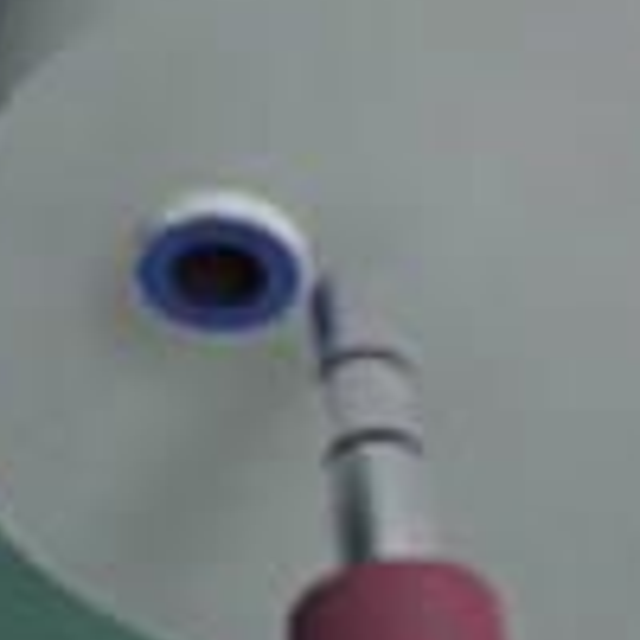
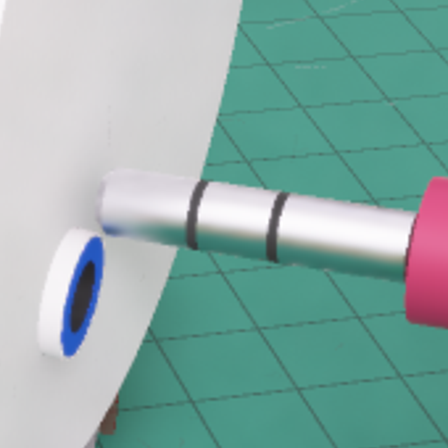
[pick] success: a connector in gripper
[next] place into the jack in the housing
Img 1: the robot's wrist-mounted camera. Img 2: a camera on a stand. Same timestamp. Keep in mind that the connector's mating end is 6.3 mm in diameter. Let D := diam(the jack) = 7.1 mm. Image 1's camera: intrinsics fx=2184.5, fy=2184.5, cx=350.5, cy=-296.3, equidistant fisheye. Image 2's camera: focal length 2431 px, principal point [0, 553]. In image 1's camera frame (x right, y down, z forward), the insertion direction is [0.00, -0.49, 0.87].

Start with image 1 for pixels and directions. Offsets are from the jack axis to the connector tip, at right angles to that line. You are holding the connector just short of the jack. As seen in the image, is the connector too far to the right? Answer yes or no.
Yes
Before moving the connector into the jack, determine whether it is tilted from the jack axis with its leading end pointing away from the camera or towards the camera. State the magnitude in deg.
away, 1°
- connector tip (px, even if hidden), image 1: [352, 290]
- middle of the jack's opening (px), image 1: [217, 276]
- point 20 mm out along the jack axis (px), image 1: [201, 492]
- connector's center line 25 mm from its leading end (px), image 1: [386, 561]
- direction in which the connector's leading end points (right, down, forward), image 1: [-0.08, -0.47, 0.88]
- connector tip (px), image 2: [103, 200]
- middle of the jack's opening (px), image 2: [82, 296]
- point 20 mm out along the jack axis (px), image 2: [287, 348]
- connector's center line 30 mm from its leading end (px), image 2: [423, 249]
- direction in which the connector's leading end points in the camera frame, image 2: [-0.93, -0.19, 0.31]
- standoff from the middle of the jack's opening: 0 mm
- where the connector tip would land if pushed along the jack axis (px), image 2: [99, 199]
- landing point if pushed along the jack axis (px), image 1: [352, 286]
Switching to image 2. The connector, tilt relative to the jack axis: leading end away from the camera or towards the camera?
away
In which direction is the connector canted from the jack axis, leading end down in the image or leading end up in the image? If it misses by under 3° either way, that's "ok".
down
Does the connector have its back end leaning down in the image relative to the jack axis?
no
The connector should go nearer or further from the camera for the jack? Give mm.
Further, 2 mm.
